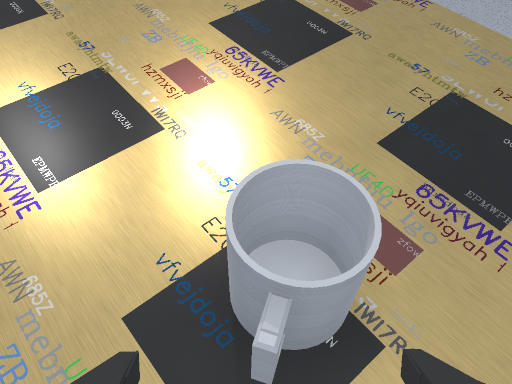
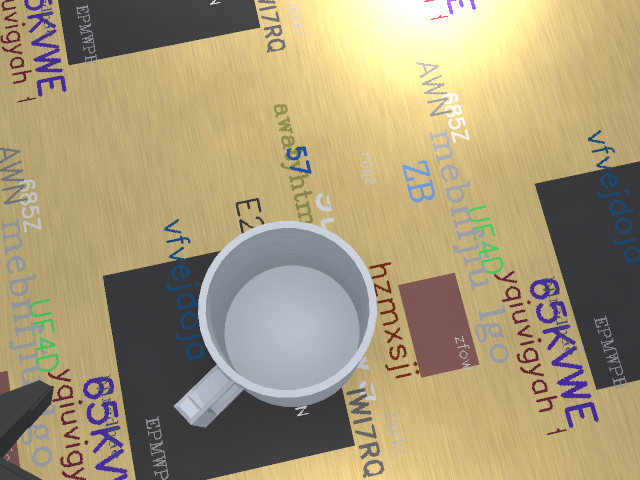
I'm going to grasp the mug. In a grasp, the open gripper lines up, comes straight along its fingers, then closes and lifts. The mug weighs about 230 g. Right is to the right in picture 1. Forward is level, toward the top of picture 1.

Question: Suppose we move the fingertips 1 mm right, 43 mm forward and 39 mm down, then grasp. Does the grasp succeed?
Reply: Yes.

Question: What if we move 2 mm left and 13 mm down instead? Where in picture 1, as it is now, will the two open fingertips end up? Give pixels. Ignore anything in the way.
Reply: [140, 374] and [386, 372]

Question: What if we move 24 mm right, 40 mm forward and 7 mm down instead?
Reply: [212, 278] and [431, 277]

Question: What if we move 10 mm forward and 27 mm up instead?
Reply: [129, 311] and [417, 309]
